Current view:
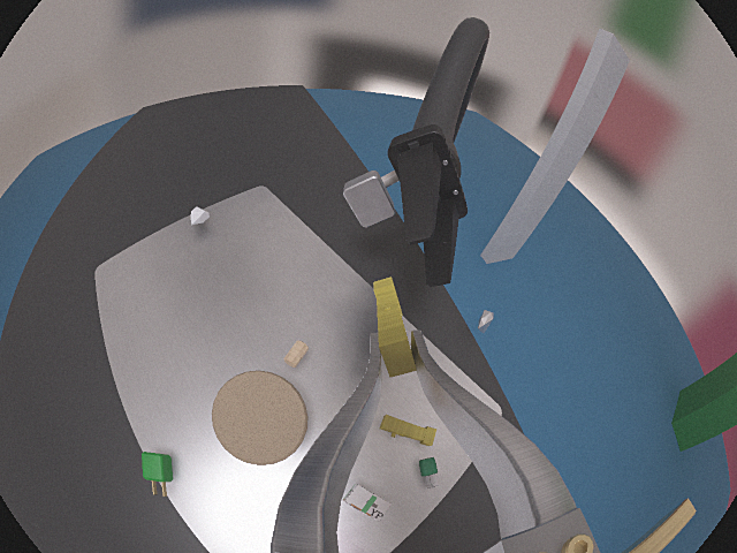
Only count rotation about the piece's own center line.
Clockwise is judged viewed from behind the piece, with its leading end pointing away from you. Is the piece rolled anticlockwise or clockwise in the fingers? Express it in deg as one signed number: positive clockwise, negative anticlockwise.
-14
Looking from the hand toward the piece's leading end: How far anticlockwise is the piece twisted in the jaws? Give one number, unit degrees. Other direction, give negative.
+14
